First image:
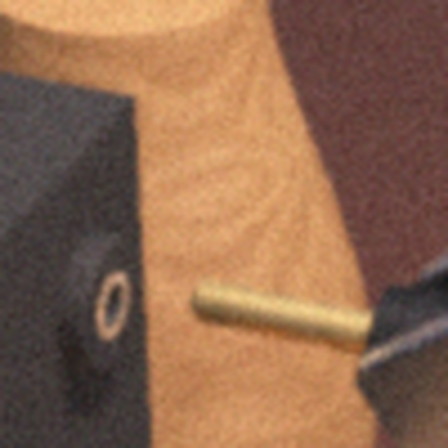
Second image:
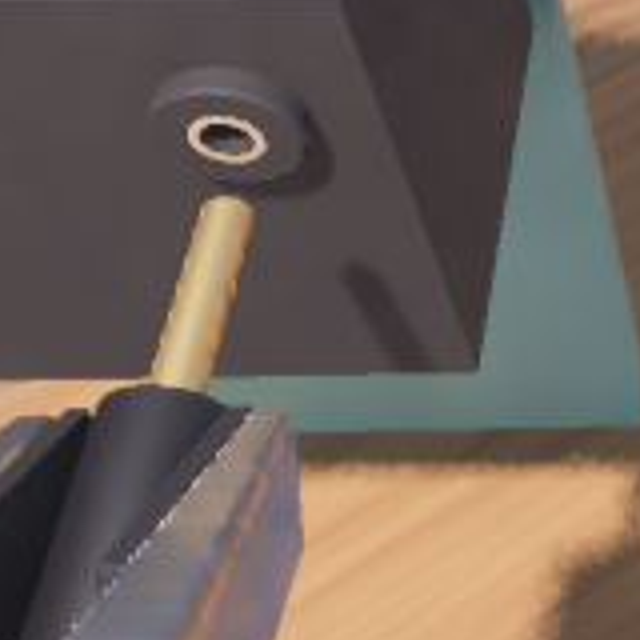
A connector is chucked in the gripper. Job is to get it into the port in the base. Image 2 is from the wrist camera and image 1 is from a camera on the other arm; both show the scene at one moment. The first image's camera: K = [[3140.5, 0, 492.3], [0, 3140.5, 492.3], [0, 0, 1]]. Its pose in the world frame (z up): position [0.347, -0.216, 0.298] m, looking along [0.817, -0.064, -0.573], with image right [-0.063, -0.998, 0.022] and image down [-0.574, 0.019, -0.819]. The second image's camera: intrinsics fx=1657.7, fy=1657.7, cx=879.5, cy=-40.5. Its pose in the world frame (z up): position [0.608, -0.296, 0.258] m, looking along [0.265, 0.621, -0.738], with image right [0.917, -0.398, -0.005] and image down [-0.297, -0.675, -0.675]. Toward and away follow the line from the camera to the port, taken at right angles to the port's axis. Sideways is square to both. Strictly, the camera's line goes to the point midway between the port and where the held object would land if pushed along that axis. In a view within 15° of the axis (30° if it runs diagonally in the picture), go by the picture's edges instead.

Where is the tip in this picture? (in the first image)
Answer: (196, 299)
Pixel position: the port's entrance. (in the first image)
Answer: (113, 305)
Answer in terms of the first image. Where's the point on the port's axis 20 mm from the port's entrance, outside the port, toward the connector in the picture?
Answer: (319, 347)
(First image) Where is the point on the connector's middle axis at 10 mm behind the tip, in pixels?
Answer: (299, 320)
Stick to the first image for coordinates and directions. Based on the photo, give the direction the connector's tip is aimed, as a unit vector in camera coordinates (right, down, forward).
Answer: [-0.95, -0.20, 0.25]
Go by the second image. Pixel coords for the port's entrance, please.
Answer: (226, 139)
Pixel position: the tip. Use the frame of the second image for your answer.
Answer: (230, 206)
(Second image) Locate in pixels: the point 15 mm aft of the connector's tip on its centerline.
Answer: (179, 379)
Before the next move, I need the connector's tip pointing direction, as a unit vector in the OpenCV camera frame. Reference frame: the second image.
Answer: [-0.02, -0.74, 0.67]
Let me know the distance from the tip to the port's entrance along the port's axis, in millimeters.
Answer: 7.2
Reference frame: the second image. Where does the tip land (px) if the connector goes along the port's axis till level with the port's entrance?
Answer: (252, 132)
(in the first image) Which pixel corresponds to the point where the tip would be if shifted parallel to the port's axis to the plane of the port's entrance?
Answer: (123, 284)
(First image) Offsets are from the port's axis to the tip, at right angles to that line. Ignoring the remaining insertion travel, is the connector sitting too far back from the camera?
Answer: Yes.
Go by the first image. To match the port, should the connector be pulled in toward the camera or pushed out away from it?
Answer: Pulled in
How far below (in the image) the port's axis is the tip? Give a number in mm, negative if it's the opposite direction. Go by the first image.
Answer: -2.1
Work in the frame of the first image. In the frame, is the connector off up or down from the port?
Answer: up
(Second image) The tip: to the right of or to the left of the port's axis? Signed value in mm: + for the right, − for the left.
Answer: 1.7
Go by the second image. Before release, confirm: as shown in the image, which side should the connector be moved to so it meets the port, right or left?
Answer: Left
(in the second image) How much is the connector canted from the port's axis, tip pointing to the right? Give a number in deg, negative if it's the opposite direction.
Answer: 0
